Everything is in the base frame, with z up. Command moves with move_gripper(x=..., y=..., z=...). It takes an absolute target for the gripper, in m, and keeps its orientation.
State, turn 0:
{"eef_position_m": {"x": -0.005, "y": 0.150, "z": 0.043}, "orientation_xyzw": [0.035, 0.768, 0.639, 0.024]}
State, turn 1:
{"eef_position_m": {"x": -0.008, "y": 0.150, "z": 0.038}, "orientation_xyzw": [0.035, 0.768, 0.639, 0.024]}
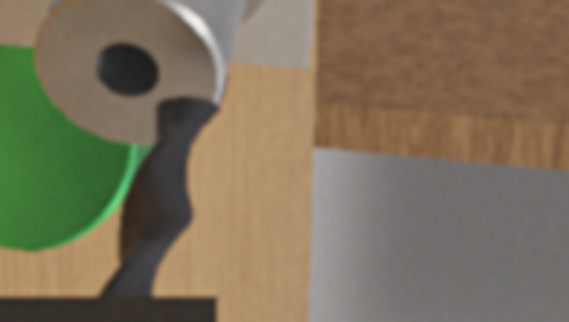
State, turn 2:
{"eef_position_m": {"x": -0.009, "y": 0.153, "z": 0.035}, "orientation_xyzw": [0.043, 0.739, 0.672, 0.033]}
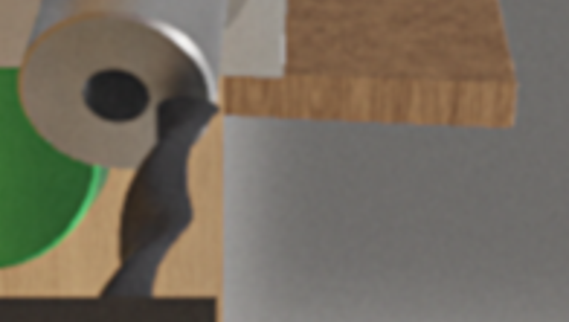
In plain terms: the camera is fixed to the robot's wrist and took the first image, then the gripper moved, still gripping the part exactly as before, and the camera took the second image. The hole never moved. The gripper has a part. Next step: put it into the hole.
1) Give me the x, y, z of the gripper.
{"x": -0.009, "y": 0.153, "z": 0.035}
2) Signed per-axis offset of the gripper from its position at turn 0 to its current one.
{"x": -0.004, "y": 0.003, "z": -0.008}
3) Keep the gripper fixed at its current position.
move_gripper(x=-0.009, y=0.153, z=0.035)
